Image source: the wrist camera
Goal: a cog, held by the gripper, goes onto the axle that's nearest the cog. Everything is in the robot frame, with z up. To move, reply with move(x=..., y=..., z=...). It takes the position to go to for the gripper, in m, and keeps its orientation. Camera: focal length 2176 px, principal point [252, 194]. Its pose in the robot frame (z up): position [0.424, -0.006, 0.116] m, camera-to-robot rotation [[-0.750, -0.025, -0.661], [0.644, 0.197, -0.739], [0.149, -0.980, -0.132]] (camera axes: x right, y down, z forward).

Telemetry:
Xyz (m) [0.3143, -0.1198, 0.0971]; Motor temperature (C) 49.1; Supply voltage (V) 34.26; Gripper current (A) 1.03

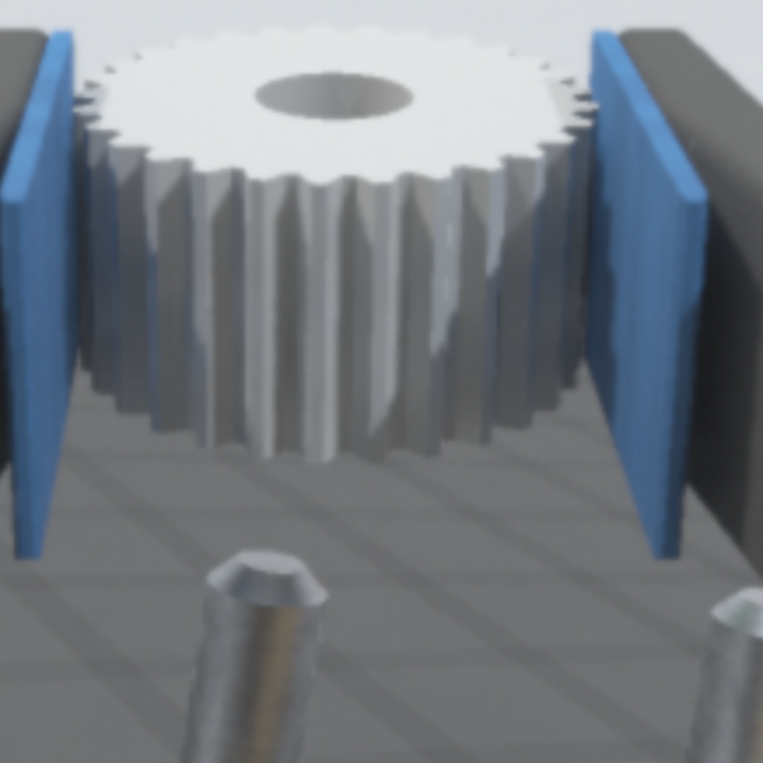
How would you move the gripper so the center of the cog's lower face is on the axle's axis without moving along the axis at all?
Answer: move(x=0.3206, y=-0.1160, z=0.0971)
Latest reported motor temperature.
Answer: 49.1 C
